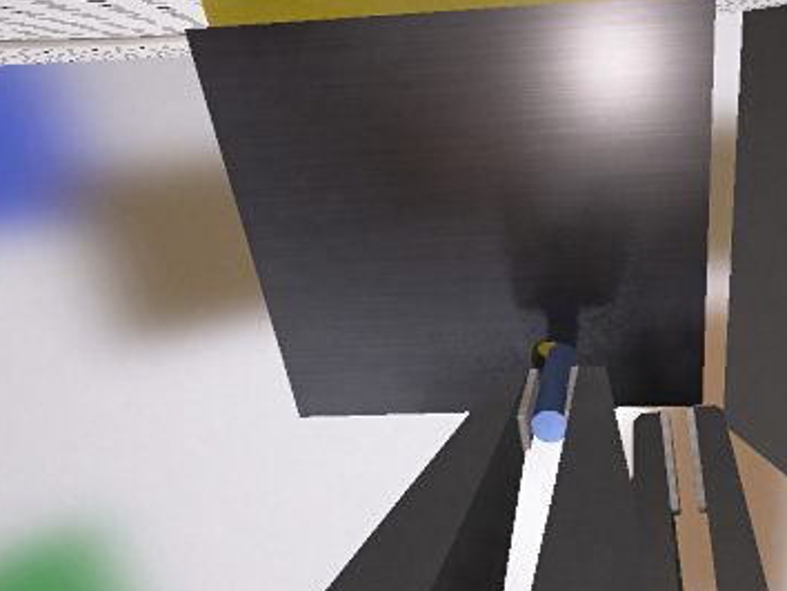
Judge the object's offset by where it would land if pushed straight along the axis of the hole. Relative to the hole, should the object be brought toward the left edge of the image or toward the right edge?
It should be brought toward the left edge.
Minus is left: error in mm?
3 mm
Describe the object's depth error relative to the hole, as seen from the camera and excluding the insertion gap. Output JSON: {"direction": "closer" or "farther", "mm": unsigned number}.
{"direction": "closer", "mm": 1}
